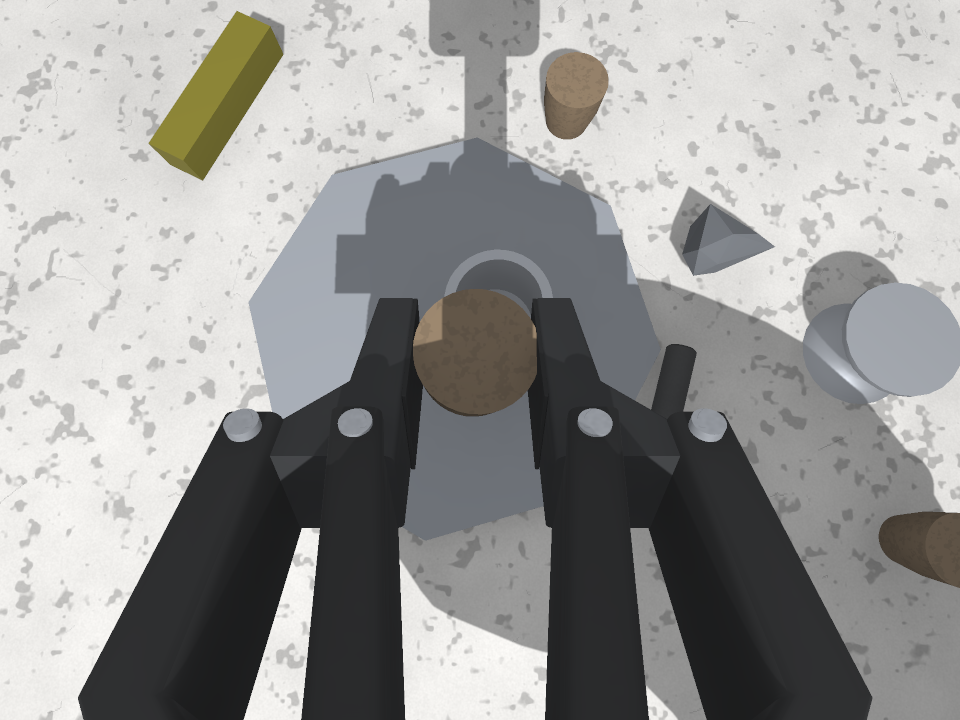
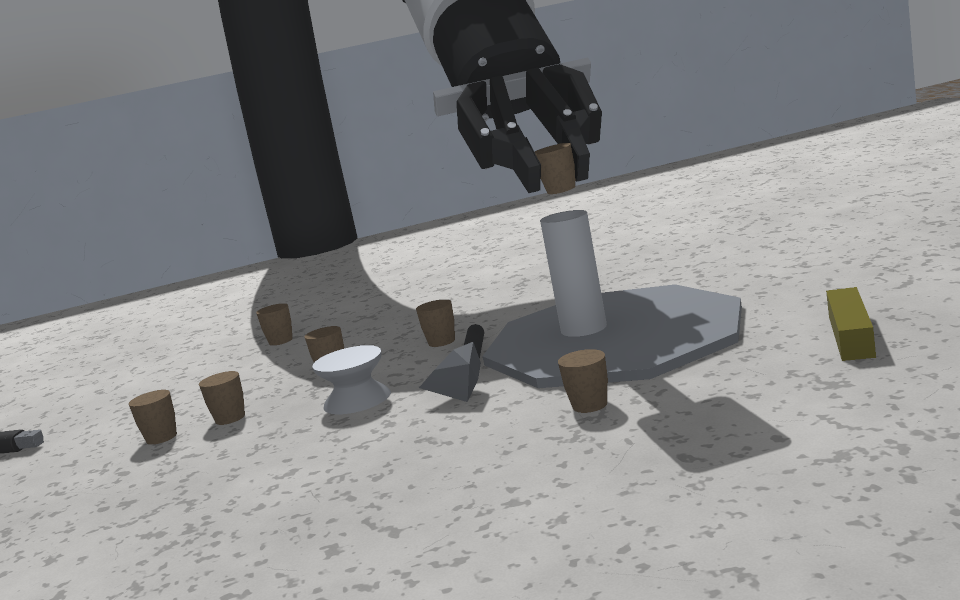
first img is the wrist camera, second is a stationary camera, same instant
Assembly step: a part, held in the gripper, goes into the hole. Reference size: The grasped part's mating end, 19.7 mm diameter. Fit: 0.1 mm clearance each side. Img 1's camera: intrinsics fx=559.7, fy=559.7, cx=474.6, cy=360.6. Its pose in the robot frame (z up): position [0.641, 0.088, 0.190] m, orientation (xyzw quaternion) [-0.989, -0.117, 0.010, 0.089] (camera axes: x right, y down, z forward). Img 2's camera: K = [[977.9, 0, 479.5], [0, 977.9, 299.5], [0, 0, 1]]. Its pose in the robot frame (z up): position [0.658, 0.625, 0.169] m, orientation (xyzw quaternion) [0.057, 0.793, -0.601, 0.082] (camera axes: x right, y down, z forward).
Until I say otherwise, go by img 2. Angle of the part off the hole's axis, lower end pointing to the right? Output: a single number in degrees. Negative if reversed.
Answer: 3.8
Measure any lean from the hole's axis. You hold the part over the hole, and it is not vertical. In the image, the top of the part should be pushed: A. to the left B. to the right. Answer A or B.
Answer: B
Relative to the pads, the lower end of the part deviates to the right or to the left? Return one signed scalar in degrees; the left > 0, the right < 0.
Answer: -4.0
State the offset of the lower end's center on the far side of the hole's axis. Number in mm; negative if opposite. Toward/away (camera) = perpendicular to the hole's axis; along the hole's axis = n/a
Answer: 19
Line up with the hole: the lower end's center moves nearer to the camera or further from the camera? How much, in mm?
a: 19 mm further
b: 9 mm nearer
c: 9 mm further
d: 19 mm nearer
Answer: d
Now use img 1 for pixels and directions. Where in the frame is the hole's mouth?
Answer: [498, 301]
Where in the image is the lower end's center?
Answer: [468, 372]
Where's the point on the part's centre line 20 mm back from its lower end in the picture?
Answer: [476, 353]
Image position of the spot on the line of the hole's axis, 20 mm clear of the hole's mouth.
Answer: [502, 271]
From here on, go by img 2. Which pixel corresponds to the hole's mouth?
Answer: [563, 216]
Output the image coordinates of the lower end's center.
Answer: [561, 189]
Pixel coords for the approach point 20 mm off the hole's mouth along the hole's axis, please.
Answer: [556, 178]
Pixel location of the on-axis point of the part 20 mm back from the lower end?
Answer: [552, 153]
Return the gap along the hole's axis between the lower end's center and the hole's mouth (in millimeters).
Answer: 11 mm
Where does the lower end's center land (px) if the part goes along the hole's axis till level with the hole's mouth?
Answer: [564, 208]
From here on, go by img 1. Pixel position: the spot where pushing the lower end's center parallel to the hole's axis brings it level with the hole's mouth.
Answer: [469, 380]
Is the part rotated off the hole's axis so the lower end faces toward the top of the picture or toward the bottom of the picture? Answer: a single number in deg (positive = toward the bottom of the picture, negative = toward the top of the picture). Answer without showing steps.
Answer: 0.3
